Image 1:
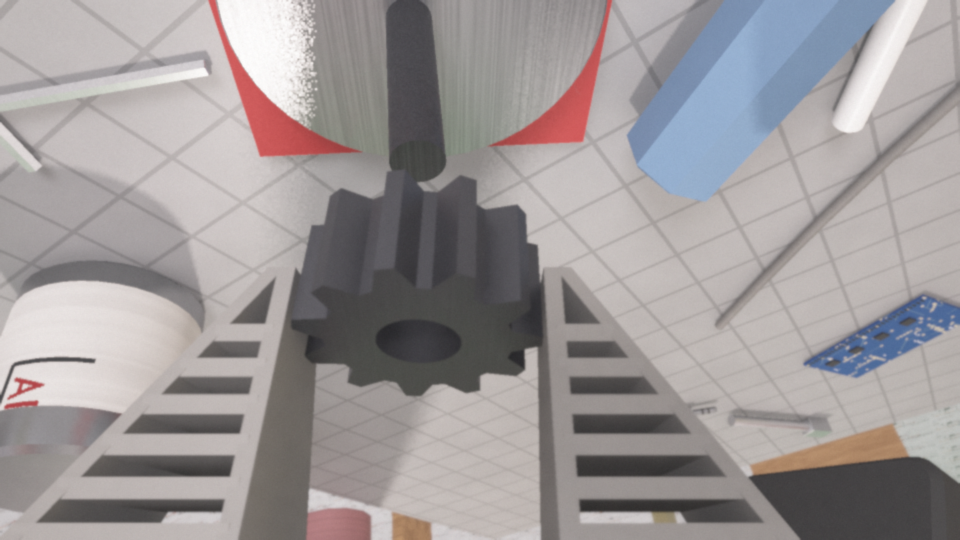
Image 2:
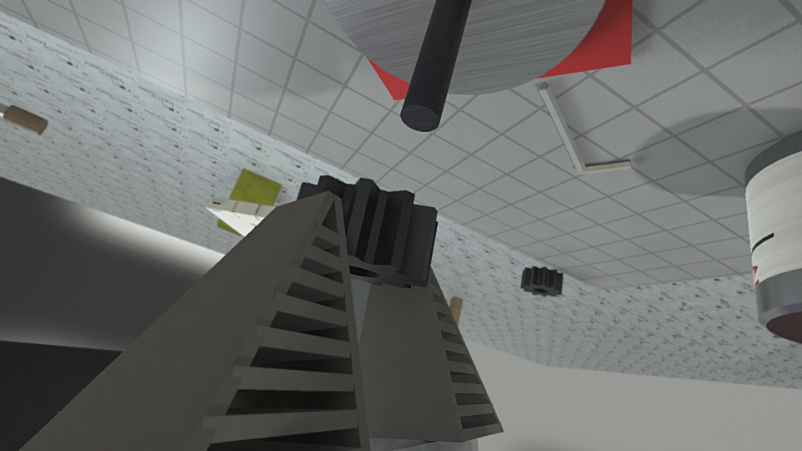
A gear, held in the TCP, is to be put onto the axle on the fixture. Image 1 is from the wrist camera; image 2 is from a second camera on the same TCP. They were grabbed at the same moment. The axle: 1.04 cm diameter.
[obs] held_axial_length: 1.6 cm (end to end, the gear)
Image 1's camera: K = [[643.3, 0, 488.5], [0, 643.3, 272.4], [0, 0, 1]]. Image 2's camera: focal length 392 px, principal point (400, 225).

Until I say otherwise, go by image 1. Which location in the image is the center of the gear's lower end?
(425, 250)
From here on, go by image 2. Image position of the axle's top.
(419, 119)
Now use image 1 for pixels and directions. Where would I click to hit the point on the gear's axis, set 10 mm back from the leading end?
(421, 306)
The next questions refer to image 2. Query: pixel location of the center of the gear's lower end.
(370, 206)
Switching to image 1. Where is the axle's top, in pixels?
(417, 162)
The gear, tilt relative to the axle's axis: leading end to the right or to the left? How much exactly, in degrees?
6.3° right
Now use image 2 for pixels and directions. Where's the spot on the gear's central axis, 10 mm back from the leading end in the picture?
(360, 246)
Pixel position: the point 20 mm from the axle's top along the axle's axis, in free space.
(400, 185)
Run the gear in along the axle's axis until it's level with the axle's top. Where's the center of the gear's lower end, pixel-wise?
(397, 120)
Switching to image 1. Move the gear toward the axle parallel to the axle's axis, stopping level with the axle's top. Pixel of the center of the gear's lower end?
(417, 134)
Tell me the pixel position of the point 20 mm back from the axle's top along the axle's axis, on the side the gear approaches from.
(423, 247)
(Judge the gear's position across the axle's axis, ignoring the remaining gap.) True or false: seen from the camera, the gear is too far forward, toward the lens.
True
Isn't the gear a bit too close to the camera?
Yes
